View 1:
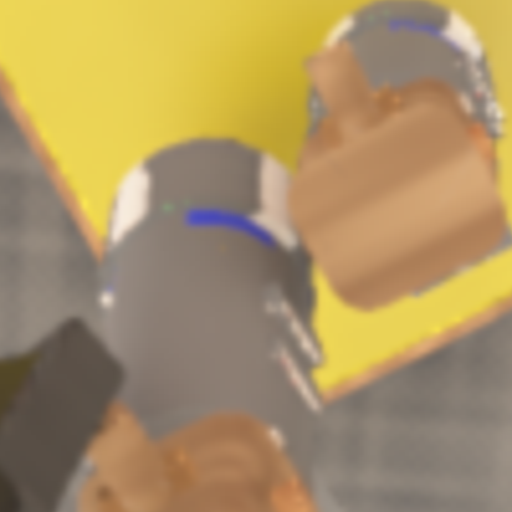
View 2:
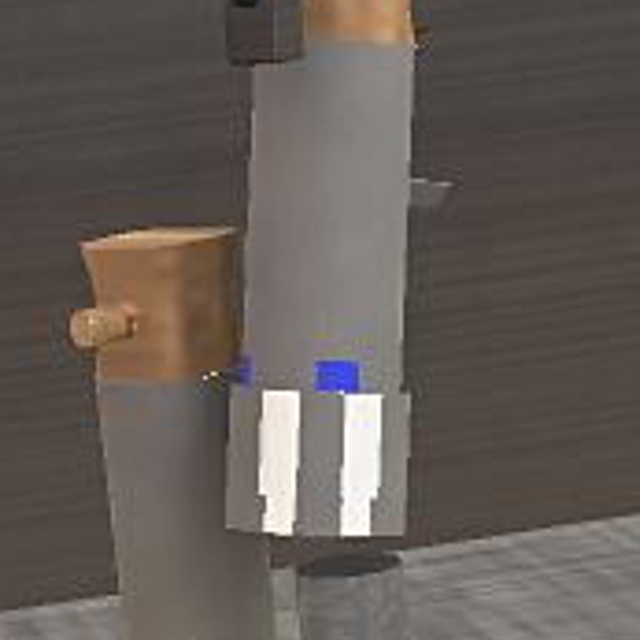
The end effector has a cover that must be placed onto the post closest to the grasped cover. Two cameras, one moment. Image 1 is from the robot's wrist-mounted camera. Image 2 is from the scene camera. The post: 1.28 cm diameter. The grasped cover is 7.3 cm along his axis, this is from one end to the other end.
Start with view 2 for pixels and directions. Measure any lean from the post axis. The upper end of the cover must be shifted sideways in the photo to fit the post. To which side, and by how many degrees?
Left, 8°
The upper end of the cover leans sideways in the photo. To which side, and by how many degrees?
Right, 8°
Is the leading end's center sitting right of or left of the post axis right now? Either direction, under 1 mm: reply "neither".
left
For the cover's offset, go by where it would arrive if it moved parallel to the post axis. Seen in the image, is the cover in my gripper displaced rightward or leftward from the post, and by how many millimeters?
Leftward, 3 mm
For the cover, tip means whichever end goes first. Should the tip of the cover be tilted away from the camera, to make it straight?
Yes
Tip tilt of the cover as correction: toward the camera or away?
As correction, the tip should be tilted 7° away from the camera.
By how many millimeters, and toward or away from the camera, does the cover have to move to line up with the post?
2 mm toward the camera.
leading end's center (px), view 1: [210, 233]
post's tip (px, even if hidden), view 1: [184, 249]
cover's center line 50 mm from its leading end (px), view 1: [201, 468]
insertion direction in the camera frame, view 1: [0.02, -0.34, 0.94]
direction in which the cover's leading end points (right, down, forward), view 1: [-0.06, -0.51, 0.86]
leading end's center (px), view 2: [314, 530]
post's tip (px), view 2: [348, 565]
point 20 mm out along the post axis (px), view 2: [330, 397]
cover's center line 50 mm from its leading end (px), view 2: [332, 105]
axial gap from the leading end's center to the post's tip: 4 mm
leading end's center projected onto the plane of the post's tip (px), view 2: [318, 564]
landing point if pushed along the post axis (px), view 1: [214, 225]
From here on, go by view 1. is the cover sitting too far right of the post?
yes
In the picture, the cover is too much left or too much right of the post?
Too much right
